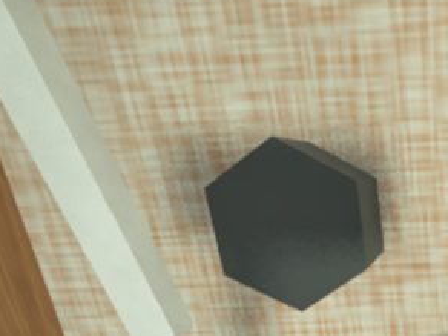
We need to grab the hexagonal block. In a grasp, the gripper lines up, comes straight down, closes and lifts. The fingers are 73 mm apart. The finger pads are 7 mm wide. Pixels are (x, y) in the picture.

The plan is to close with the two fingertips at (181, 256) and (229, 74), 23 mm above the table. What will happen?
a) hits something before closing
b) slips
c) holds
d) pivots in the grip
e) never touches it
e
